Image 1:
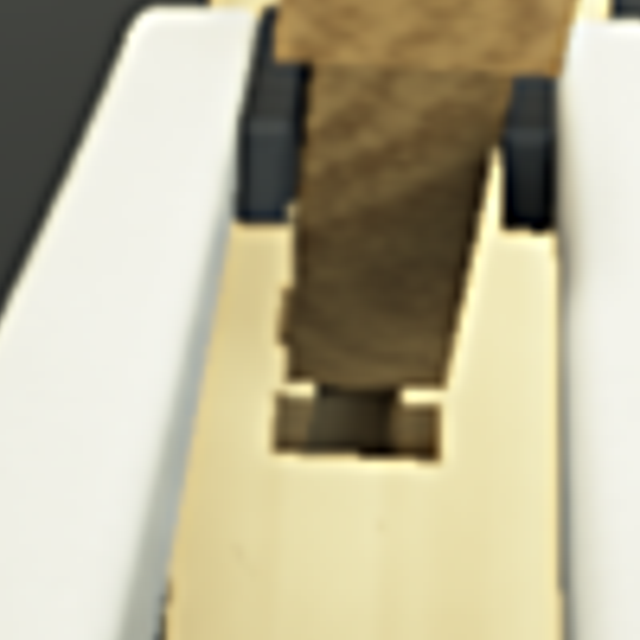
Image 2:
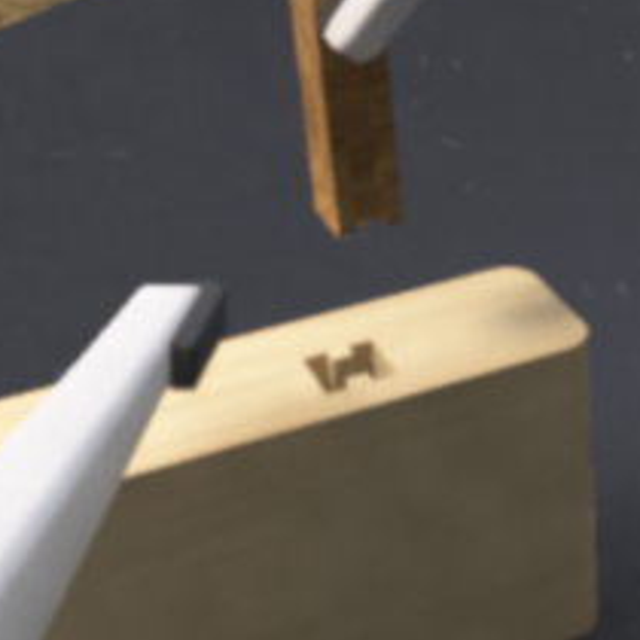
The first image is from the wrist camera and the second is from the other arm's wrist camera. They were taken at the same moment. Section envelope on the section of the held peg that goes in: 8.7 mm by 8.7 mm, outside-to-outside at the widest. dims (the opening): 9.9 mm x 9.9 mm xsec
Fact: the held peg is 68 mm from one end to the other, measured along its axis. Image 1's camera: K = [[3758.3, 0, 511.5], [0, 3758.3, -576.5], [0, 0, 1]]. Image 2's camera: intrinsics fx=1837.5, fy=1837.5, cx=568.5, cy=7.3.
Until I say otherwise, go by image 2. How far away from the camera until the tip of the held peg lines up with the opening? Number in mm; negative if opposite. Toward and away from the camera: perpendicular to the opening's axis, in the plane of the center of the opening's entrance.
-0.1

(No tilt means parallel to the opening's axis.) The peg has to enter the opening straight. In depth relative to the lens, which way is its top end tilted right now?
Toward the lens

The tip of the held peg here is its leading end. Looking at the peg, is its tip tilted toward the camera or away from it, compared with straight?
away
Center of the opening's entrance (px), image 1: (360, 374)
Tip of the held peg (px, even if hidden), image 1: (368, 310)
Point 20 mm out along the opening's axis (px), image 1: (384, 267)
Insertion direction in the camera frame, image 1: [-0.10, 0.51, 0.86]
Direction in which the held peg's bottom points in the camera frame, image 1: [-0.08, 0.53, 0.84]
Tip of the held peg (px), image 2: (360, 218)
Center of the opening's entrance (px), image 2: (350, 365)
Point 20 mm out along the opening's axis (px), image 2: (337, 229)
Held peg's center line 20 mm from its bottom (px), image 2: (344, 75)
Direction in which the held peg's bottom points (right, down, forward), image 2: [0.05, 0.92, 0.38]
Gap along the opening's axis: 21.2 mm
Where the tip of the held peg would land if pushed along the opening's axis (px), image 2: (372, 362)
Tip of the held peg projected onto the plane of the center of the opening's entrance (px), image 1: (343, 421)

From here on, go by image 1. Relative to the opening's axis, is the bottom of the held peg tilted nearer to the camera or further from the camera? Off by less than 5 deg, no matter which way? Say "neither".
neither
